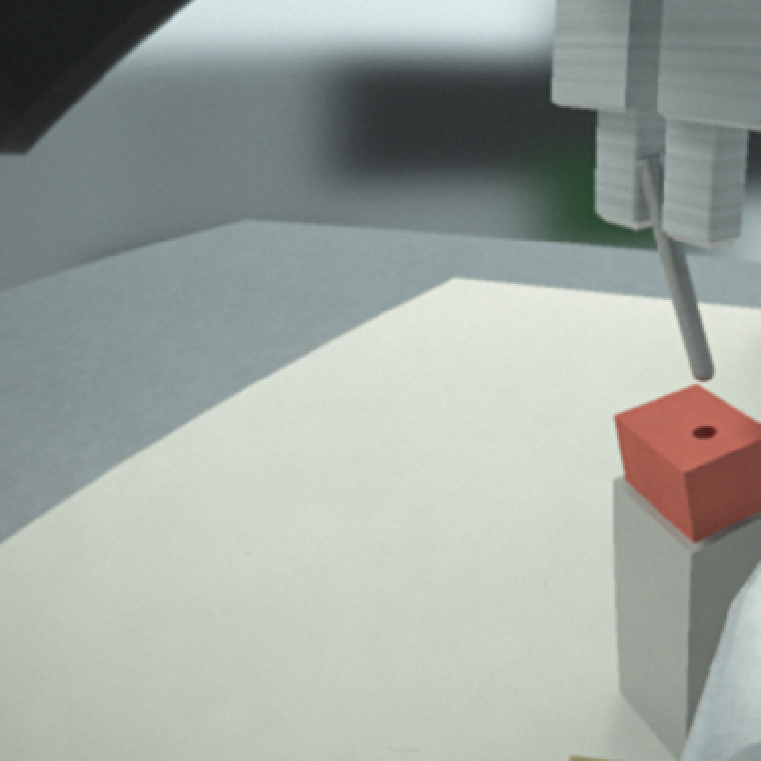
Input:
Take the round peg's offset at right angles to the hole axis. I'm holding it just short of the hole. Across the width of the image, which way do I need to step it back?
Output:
To the left.
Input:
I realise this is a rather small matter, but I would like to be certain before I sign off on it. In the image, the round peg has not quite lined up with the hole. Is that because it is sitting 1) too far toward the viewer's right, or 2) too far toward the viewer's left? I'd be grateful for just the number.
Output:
1
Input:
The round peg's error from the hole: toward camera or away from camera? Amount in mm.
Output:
Away from camera, 2 mm.
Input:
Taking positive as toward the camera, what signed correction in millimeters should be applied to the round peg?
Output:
+2 mm
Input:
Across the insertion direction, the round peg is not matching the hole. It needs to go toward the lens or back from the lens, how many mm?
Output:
Toward the lens, 2 mm.
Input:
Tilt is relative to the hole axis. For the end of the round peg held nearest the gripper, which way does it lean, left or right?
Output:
left
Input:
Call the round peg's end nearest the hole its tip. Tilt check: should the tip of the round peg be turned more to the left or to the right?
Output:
left
